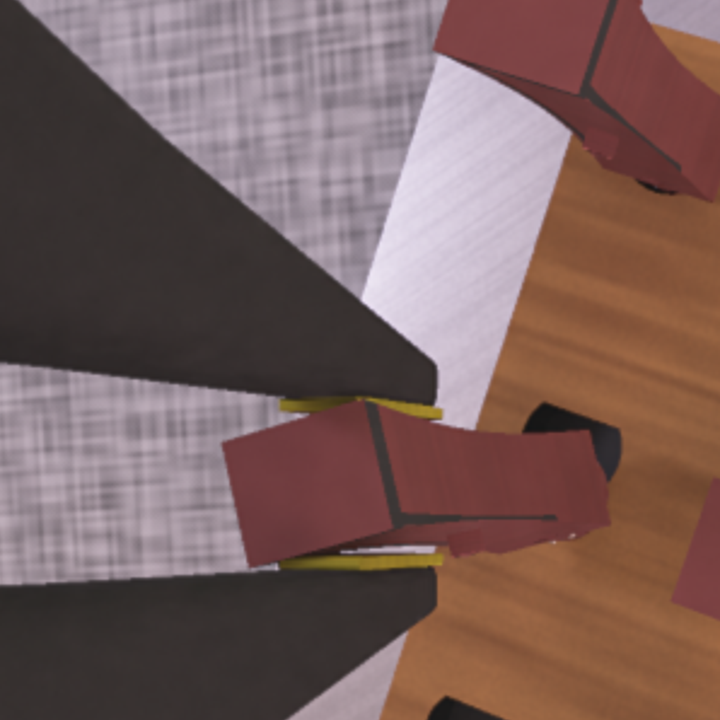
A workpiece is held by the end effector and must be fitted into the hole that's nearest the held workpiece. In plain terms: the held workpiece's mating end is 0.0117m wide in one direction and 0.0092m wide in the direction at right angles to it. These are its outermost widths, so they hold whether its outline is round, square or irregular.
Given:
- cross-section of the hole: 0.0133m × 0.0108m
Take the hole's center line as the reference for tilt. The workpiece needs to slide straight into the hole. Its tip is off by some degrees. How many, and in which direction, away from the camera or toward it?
4 degrees, toward the camera.

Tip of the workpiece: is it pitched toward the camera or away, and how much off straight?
Toward, 4°

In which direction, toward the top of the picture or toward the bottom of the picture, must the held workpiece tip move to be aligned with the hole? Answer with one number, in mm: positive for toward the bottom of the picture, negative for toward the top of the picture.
-5.9

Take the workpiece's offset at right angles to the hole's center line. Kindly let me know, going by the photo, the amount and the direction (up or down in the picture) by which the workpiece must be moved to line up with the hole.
Up, 5.9 mm

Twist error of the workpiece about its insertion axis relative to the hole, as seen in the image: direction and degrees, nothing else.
counterclockwise 34°
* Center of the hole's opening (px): (570, 446)
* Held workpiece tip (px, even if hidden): (570, 493)
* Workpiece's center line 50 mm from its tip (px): (380, 487)
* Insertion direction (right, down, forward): [0.27, -0.02, 0.96]
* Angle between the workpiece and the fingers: 0 degrees

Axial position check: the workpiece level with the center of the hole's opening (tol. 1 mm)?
Yes
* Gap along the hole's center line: 0.5 mm
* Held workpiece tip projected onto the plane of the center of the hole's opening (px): (571, 493)
